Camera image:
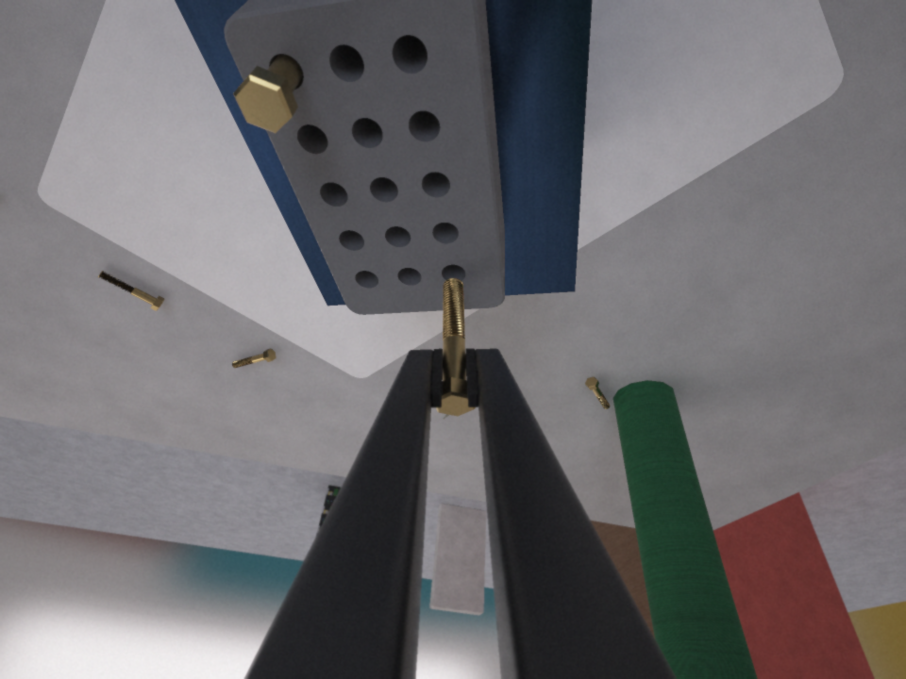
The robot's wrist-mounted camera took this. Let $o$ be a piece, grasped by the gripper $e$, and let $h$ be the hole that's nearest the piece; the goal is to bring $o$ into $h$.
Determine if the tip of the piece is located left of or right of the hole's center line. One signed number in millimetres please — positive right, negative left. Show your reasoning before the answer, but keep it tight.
Tip at (453, 285), hole at (453, 273)
Gap along the axis ≈ 2.2 mm
Pushed straight in, it lands at (453, 279)
Its miss has a component of 0.7 px right
Scale that way ≈ 3.44 px/mm
Offset = 0.7 / 3.44 = 0.2 mm
Answer: 0.2
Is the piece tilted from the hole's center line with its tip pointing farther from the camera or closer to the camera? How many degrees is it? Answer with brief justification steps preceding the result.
If it were straight, the piece would be seen about 44° from end-on
It's seen about 44° from end-on
Its rear end leans 44 - 44 = 0°
Answer: 0 degrees
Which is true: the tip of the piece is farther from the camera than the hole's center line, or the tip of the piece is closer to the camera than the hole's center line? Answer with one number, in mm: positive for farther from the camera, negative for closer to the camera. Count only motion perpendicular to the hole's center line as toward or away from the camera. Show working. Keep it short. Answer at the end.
Tip at (453, 285), hole at (453, 273)
Gap along the axis ≈ 2.2 mm
Pushed straight in, it lands at (453, 279)
Its miss has a component of 6.1 px farther from the camera
Scale that way ≈ 2.54 px/mm
Offset = 6.1 / 2.54 = 2.4 mm
Answer: 2.4
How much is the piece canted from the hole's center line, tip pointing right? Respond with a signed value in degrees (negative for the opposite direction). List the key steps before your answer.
Tip at (453, 285)
30 mm back along its center line: (454, 368)
If it were straight, that would be at (444, 368)
The difference has a component of 9.4 px right
At about 4.0 px/mm, that's 9.4 / 4.0 = 2.4 mm
Its rear end leans asin(2.4 / 30) = 5° that way, so its tip points left
Answer: -5
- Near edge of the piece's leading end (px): (453, 277)
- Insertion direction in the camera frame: [0.07, -0.77, 0.64]
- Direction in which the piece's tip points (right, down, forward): [-0.01, -0.77, 0.64]
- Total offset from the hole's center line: 2.4 mm
